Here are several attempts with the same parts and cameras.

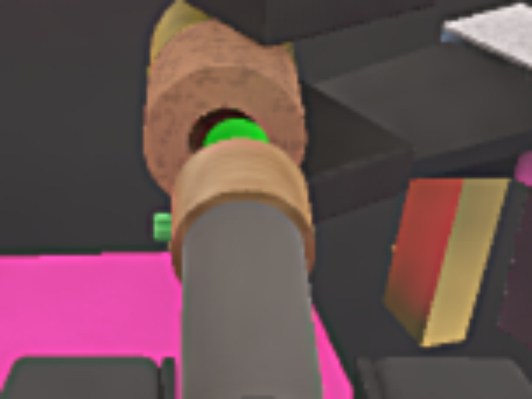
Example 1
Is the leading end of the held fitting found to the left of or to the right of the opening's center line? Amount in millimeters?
right, 1.2 mm
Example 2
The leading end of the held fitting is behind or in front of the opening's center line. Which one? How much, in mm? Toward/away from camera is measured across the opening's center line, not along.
in front, 0.7 mm
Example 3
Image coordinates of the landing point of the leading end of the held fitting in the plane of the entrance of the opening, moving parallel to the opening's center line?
(235, 135)

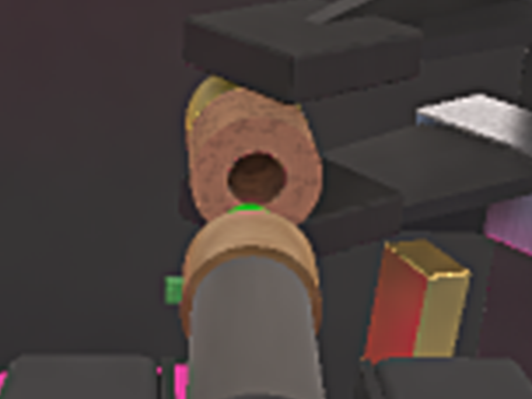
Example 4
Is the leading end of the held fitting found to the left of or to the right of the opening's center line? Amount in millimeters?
left, 2.2 mm
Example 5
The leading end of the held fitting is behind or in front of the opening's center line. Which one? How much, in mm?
in front, 6.2 mm
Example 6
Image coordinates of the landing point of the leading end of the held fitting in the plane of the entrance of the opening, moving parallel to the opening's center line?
(231, 140)

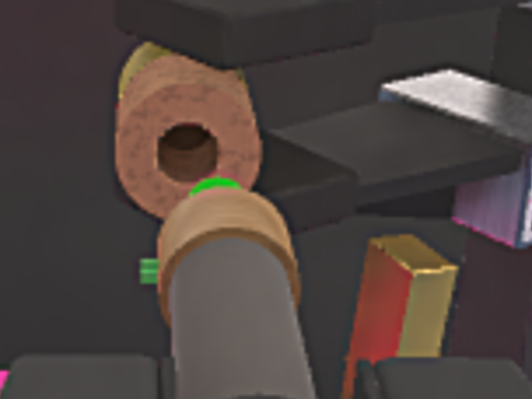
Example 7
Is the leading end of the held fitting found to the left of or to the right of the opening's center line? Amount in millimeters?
right, 2.6 mm
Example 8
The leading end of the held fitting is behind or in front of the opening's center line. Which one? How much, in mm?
behind, 0.4 mm
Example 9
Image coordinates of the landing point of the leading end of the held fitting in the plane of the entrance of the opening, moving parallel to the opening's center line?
(210, 155)

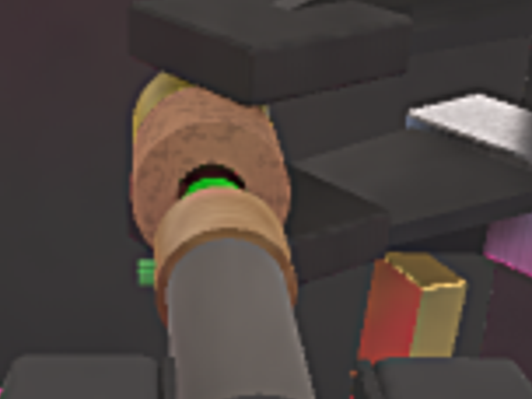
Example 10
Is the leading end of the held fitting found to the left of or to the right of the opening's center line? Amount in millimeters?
right, 0.1 mm
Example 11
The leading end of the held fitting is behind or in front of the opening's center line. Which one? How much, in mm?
in front, 0.2 mm
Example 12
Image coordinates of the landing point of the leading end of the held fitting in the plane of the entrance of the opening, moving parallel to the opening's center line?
(211, 196)

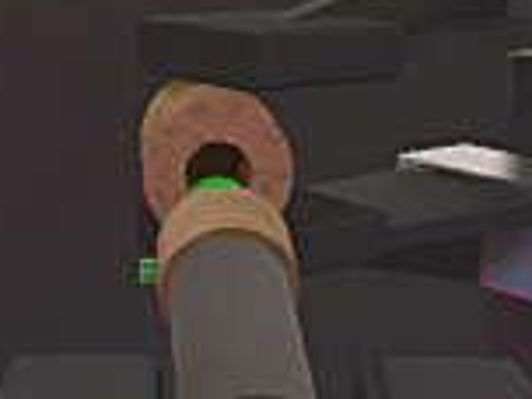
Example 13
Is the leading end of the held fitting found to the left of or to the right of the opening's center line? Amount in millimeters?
left, 0.8 mm
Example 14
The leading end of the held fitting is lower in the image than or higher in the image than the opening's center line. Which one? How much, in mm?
lower, 0.9 mm
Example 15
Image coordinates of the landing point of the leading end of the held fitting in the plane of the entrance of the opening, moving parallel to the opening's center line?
(210, 182)
